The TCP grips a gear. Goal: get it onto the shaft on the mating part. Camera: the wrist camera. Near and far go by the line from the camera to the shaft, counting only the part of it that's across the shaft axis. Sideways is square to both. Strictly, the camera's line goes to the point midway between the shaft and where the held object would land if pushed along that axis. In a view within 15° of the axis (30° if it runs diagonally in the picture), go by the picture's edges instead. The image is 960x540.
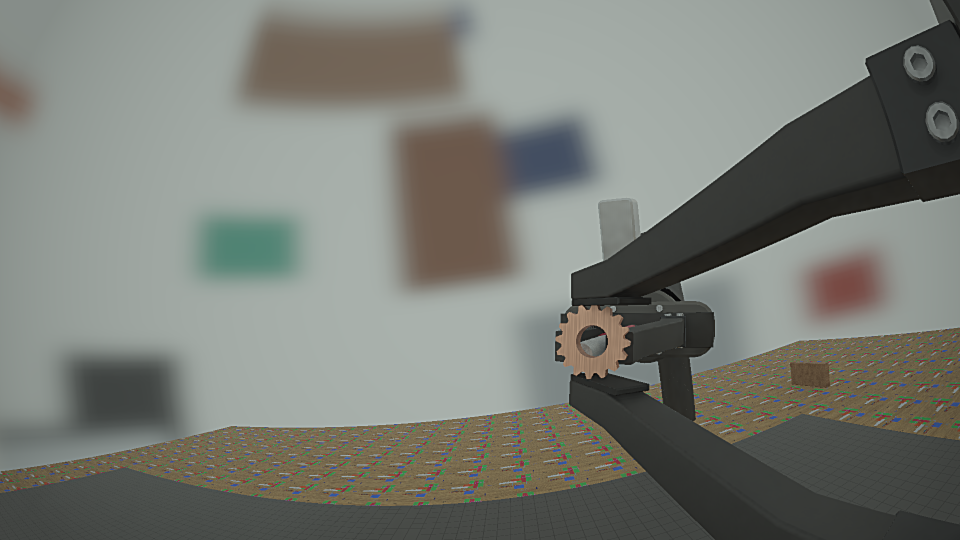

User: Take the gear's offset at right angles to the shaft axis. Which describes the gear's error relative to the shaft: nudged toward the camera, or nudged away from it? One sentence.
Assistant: It's nudged toward the camera.
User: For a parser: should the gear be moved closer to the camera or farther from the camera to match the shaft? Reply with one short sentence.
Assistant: It should be moved farther from the camera.
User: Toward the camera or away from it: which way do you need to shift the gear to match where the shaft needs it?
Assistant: Away
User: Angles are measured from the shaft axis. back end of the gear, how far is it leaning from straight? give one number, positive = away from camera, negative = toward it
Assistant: -6°
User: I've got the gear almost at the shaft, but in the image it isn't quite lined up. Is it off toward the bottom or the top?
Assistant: top
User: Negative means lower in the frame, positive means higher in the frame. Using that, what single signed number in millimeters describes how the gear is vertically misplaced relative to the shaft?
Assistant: +2.9 mm
